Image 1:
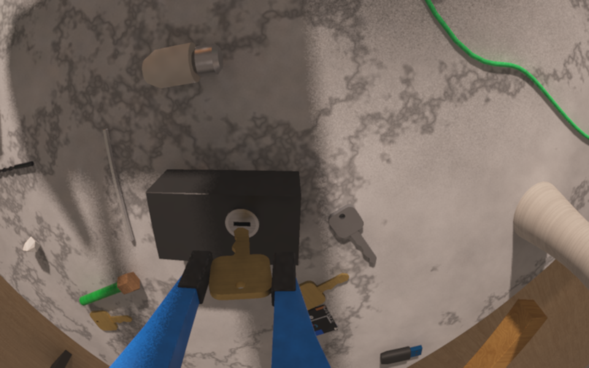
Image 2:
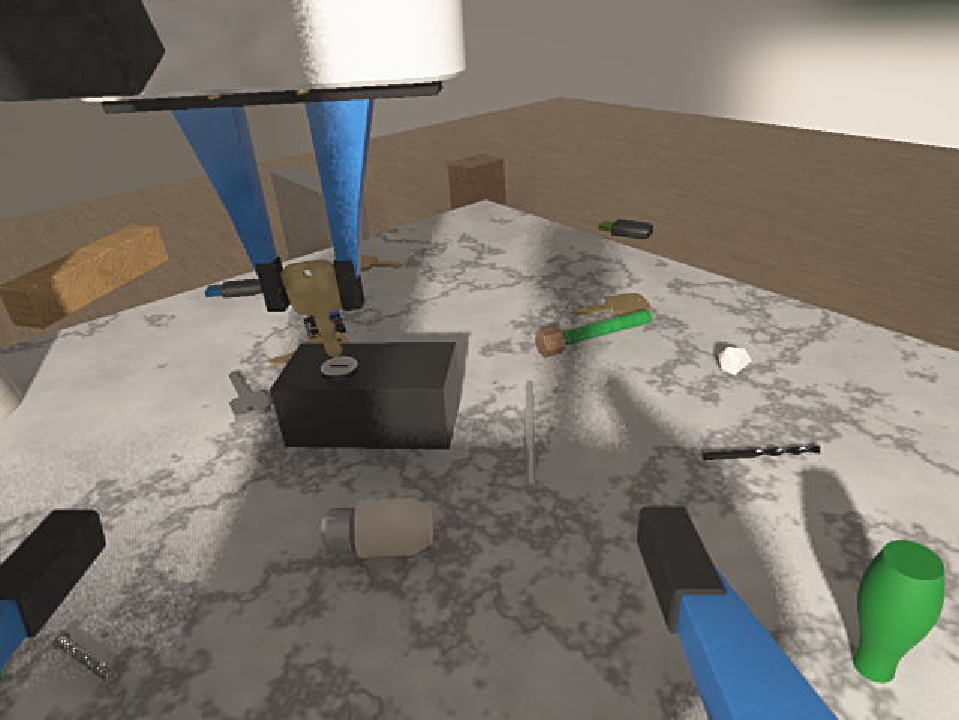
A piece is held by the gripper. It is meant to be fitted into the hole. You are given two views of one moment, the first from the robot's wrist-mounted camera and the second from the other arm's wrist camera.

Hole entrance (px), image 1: (241, 224)
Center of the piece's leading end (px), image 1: (240, 229)
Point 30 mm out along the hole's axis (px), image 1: (233, 259)
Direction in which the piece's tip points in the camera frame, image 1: [-0.14, -0.39, 0.91]
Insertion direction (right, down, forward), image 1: [-0.01, -0.39, 0.92]
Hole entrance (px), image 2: (338, 365)
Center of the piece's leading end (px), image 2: (337, 356)
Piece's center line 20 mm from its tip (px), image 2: (324, 319)
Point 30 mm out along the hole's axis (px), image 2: (327, 309)
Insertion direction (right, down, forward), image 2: [0.06, 0.86, 0.51]
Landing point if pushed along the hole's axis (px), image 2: (339, 365)
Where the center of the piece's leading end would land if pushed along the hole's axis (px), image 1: (241, 224)
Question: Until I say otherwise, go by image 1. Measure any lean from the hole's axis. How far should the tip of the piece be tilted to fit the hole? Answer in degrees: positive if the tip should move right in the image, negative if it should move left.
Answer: +7°
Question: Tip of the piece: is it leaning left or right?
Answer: Left.
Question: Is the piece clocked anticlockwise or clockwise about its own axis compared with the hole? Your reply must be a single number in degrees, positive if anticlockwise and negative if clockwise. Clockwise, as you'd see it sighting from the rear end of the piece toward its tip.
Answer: +1
